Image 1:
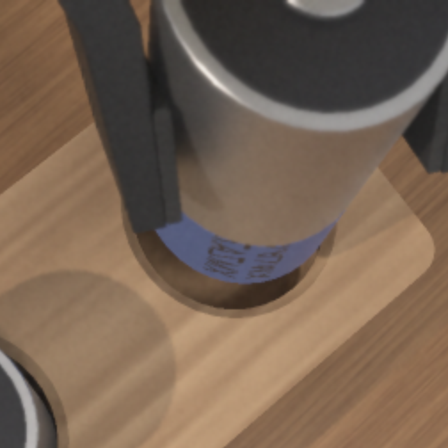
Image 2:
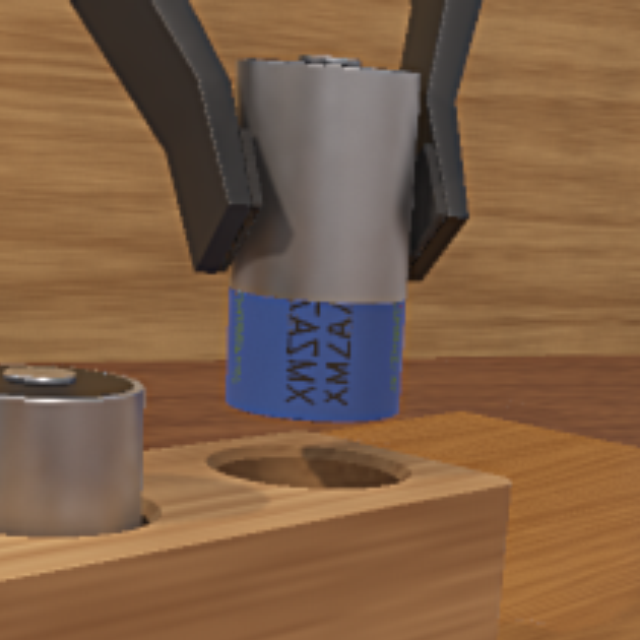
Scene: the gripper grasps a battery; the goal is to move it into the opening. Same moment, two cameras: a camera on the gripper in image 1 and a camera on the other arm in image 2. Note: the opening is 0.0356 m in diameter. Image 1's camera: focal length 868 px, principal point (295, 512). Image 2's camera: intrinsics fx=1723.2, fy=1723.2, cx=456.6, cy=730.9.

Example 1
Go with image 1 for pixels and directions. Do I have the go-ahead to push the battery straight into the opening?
Yes. It's lined up and straight, so push it straight in.
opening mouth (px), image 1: (231, 209)
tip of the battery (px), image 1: (240, 186)
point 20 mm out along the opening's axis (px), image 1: (247, 166)
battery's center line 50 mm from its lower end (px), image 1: (298, 24)
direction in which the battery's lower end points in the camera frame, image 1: [-0.19, 0.00, 0.98]
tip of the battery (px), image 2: (312, 407)
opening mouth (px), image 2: (309, 466)
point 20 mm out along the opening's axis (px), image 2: (314, 361)
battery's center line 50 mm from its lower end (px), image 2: (325, 130)
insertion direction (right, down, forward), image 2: [-0.08, 0.94, 0.34]
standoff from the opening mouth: 11.4 mm
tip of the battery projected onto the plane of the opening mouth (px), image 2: (309, 466)
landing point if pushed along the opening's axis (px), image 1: (231, 209)
